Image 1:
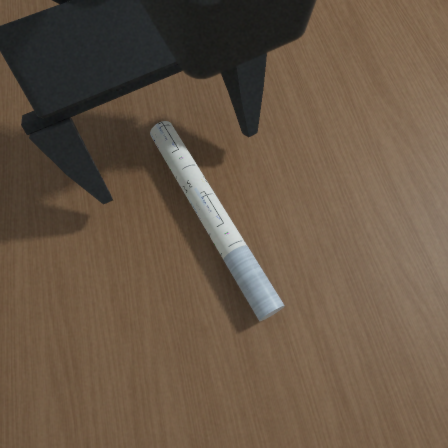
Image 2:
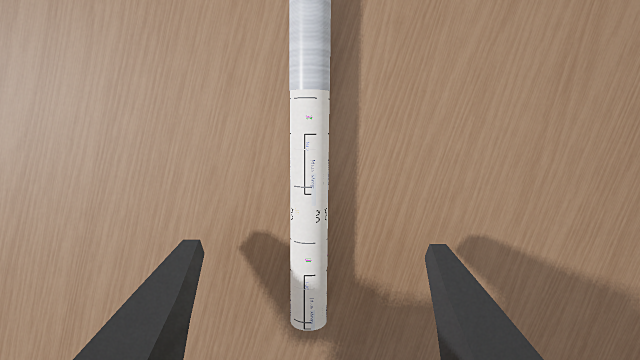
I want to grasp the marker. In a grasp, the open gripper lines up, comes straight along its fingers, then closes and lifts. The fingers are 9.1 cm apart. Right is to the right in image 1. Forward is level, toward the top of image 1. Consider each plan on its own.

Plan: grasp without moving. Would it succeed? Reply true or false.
false

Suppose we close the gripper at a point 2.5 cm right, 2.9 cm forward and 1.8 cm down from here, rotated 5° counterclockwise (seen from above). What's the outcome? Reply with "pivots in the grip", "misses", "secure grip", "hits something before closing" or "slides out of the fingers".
hits something before closing

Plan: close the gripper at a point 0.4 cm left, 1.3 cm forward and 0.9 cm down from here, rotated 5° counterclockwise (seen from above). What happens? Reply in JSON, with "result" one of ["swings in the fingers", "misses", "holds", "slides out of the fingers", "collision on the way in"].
{"result": "holds"}

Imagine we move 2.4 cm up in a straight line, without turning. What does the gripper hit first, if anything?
Nothing

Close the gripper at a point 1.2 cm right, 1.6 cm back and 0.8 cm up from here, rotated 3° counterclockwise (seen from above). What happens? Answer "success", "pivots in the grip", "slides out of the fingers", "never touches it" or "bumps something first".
never touches it

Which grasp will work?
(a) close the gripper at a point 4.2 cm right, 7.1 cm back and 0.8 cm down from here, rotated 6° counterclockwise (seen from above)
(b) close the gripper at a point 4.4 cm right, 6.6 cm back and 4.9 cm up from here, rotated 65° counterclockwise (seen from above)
(a)
